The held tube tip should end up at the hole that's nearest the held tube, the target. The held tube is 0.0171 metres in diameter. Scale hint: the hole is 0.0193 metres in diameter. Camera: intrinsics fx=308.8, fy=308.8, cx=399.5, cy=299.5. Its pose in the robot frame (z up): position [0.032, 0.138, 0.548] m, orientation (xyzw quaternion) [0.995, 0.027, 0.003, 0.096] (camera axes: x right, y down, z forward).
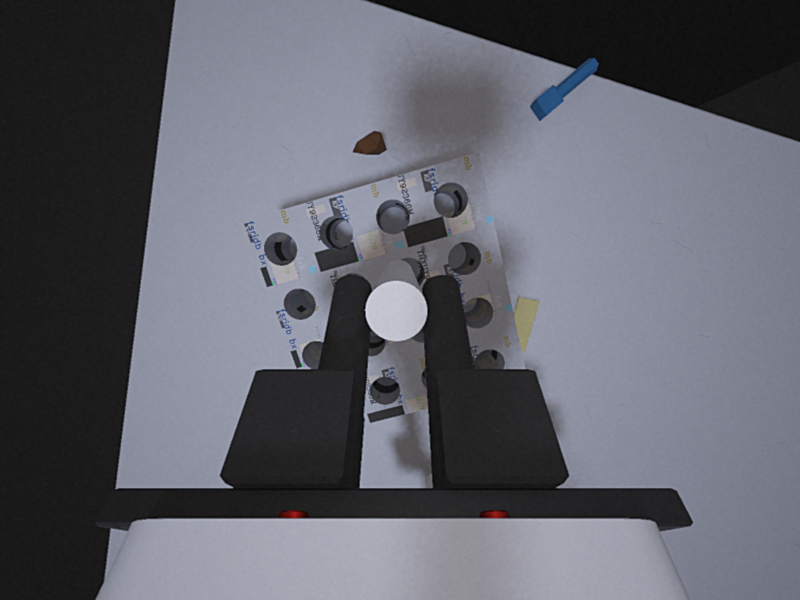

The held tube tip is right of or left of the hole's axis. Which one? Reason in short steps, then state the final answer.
Tip at (398, 274), hole at (408, 274)
Gap along the axis ≈ 3.5 mm
Pushed straight in, it lands at (398, 274)
Its miss has a component of 10.3 px left
Scale that way ≈ 1.7 px/mm
Offset = 10.3 / 1.7 = 6.1 mm
Final answer: Left

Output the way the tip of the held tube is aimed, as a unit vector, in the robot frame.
[0.00, 0.00, -1.00]

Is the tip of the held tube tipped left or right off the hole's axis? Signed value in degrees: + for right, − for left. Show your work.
Tip at (398, 274)
50 mm back along its center line: (397, 287)
If it were straight, that would be at (397, 287)
The difference has a component of 0.0 px left
At about 2.4 px/mm, that's 0.0 / 2.4 = 0.0 mm
Its tail end leans asin(0.0 / 50) = 0° that way
Final answer: 0

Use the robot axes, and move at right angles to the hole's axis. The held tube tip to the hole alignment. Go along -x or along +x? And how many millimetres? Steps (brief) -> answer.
Move right ≈ 6.0 mm, along [1.00, 0.05, 0.00]
Move down in the image ≈ 0.1 mm, along [0.05, -1.00, 0.00]
x: 6.0 × 1.0 + 0.1 × 0.05 = 6.0 mm
Final answer: 6.0 mm +x

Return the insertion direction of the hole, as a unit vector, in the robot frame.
[0.00, 0.00, -1.00]

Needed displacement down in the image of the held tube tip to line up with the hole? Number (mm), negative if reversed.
0.1
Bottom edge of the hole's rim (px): (408, 290)
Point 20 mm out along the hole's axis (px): (409, 278)
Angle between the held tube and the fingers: 37°
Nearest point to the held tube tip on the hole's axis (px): (408, 274)
